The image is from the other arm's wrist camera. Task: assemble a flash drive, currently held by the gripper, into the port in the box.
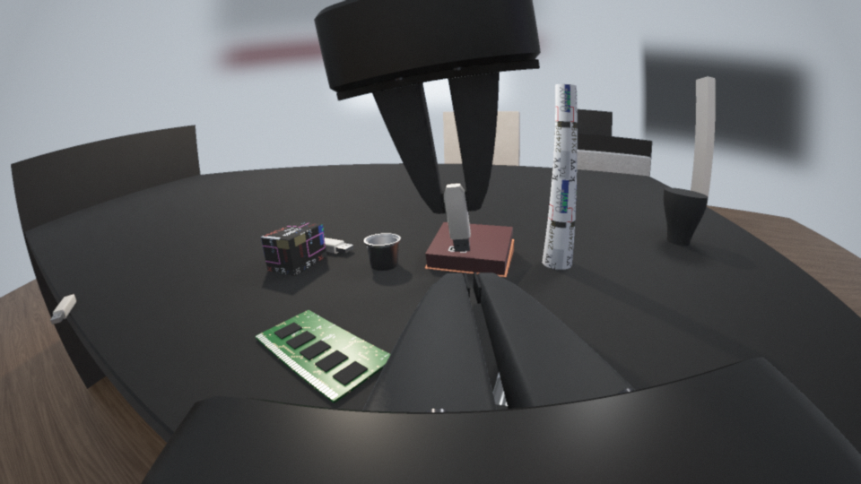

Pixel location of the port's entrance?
[458, 249]

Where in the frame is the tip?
[462, 250]

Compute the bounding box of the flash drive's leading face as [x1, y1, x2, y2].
[454, 248, 470, 252]

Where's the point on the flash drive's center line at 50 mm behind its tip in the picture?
[453, 188]

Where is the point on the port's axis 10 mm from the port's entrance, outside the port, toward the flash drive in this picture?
[457, 238]

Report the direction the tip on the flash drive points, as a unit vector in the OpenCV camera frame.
[0.16, 0.87, 0.47]

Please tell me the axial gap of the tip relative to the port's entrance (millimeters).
3.5 mm

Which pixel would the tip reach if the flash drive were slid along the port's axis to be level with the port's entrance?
[462, 254]

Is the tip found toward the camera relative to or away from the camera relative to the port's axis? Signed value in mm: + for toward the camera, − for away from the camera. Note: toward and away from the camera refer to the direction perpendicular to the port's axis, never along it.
7.1

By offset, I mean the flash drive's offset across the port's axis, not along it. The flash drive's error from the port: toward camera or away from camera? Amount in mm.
Toward camera, 7.1 mm.

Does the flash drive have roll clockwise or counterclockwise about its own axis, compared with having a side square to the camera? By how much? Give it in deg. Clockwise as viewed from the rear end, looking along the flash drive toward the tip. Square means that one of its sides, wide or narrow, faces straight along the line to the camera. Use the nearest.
Unclear from this view: probably between 21° clockwise and 7° counterclockwise. I'd look again from closer, or from another side.

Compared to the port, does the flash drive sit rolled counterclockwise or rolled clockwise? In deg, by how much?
Hard to tell from this view: probably between 11° clockwise and 17° counterclockwise. A closer look or another angle would help.

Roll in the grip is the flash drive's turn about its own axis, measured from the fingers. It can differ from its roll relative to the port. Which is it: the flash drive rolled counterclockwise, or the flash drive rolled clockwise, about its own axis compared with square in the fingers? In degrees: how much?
Hard to tell from this view: probably between 19° clockwise and 10° counterclockwise. I'd look again from closer, or from another side.

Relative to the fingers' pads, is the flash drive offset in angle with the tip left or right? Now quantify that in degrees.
Left, 1°

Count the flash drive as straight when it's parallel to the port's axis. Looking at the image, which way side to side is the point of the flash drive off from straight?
Right
